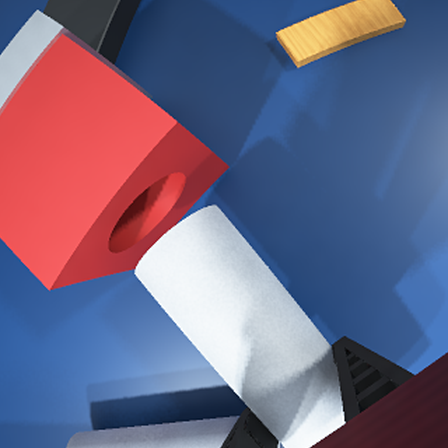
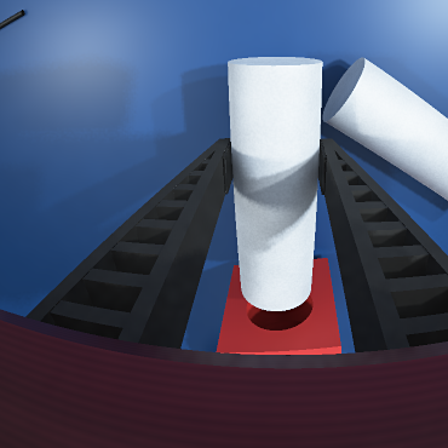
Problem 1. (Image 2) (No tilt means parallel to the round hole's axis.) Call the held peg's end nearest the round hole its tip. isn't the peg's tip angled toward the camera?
no
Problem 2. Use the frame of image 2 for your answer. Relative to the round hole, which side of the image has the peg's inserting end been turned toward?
Left
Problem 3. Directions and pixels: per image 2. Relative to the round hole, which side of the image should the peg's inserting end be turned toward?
Right
